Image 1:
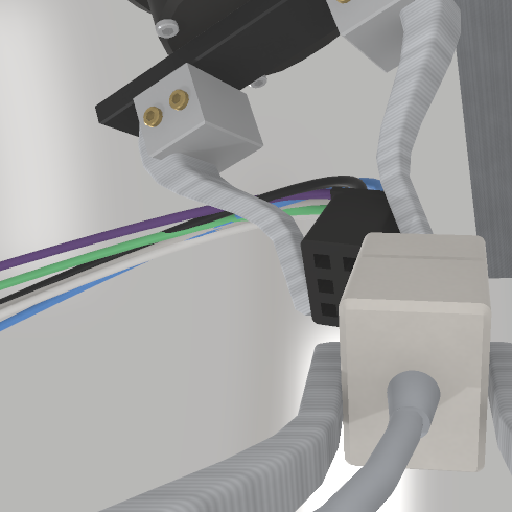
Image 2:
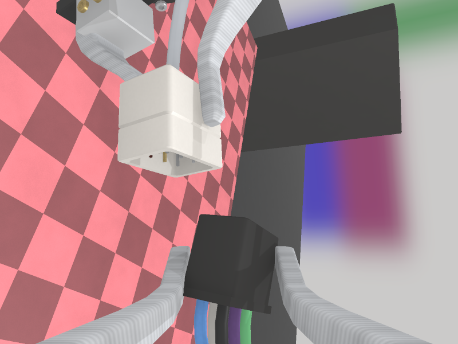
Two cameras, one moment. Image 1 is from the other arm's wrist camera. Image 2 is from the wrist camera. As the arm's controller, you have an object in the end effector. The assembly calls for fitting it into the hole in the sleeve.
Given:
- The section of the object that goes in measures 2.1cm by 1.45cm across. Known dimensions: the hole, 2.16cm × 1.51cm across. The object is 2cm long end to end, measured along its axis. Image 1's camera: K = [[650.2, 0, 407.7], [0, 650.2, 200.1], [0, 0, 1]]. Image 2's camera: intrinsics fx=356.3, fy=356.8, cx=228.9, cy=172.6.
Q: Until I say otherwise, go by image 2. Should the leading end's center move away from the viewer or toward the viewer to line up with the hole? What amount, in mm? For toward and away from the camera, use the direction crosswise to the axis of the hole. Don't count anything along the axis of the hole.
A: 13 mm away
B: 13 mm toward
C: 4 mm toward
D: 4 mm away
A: D
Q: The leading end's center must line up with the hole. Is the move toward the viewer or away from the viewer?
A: Away
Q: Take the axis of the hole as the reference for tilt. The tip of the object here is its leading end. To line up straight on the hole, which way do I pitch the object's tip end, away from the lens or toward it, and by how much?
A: Toward the lens, 4°
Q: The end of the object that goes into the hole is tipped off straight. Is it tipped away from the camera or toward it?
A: away
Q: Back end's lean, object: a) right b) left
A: b
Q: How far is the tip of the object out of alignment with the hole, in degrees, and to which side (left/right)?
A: 15 degrees, right
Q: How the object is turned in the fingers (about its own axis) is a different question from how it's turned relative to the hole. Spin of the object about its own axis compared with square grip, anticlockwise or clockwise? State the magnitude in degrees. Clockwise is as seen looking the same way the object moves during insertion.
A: 30° anticlockwise
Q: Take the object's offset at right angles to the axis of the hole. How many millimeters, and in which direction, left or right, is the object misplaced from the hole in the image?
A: 18 mm, right
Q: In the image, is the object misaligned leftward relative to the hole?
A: No
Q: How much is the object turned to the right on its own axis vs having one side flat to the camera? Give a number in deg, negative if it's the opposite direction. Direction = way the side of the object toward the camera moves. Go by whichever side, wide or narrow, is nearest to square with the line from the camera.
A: -30
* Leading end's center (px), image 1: (340, 288)
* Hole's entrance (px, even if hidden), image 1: (423, 305)
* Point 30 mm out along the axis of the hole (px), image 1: (431, 237)
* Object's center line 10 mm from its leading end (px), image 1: (355, 259)
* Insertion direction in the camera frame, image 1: [-0.08, 0.32, -0.94]
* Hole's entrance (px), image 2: (172, 164)
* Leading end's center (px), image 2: (240, 226)
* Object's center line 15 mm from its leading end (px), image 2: (229, 283)
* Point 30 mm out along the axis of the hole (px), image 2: (173, 272)
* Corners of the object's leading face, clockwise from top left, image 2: (197, 213), (247, 217), (280, 238), (235, 233)
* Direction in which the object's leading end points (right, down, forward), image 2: [0.20, -0.92, 0.33]
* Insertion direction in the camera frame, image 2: [-0.05, -0.97, 0.25]
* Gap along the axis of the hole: 19 mm
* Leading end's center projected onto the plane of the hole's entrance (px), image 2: (237, 158)
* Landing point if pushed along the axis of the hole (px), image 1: (320, 338)
